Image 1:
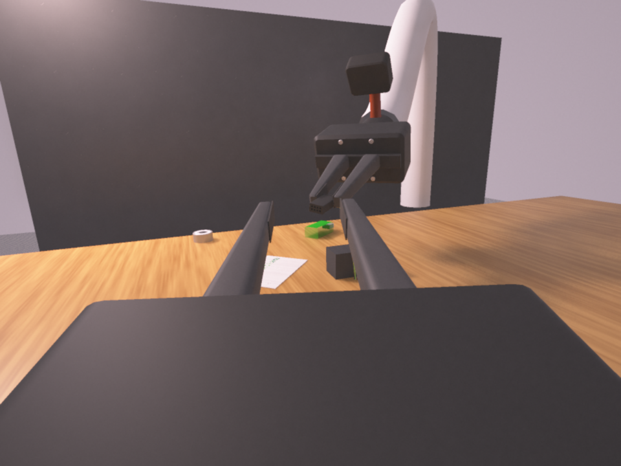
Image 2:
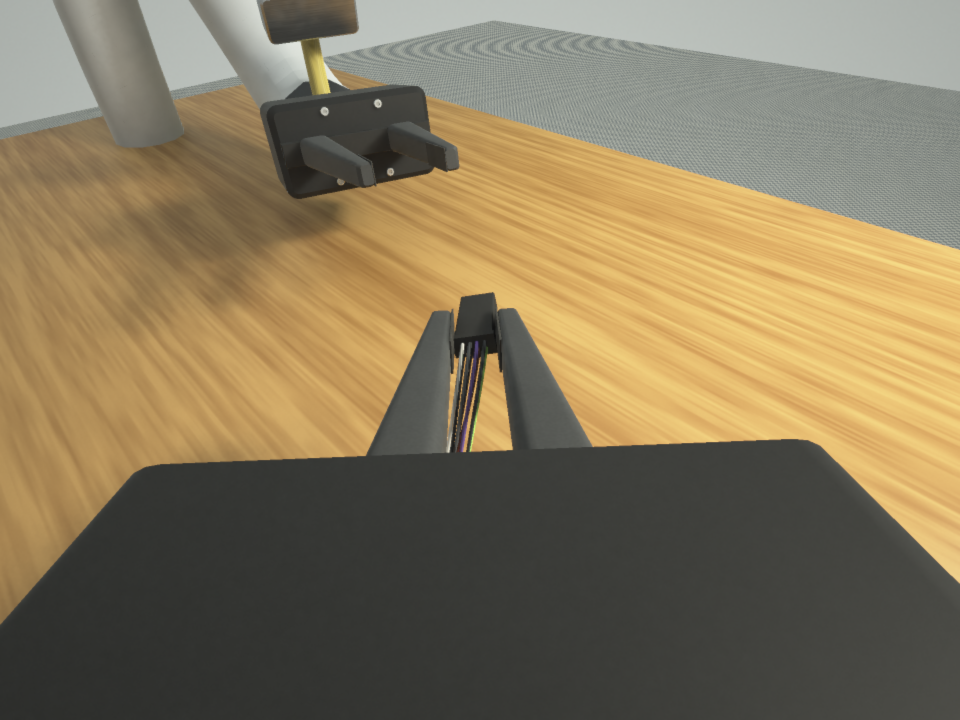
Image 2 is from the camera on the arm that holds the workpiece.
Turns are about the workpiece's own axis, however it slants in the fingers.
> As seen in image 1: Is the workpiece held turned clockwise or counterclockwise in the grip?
Clockwise

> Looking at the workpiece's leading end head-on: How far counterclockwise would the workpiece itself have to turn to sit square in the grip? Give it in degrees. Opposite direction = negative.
9.6
